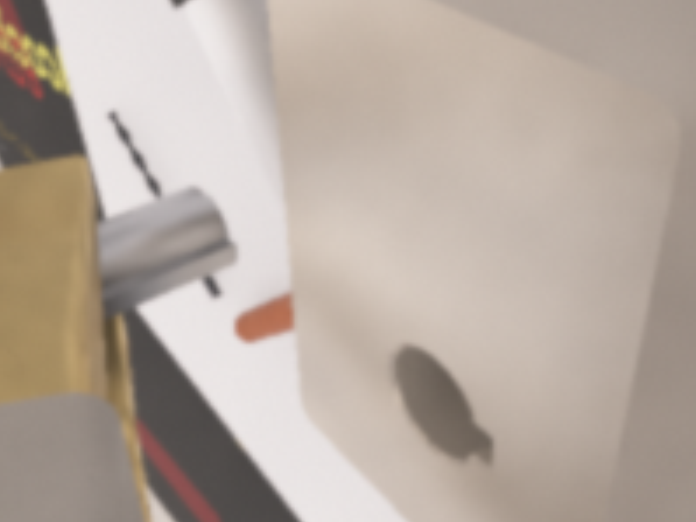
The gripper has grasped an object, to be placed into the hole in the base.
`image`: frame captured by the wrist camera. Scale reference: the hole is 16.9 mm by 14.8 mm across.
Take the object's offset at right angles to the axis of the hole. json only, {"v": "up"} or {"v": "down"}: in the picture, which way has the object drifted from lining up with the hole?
{"v": "up"}

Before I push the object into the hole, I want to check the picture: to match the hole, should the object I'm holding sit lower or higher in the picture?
lower

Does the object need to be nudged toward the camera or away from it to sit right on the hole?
Toward it

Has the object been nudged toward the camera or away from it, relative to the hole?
Away from it
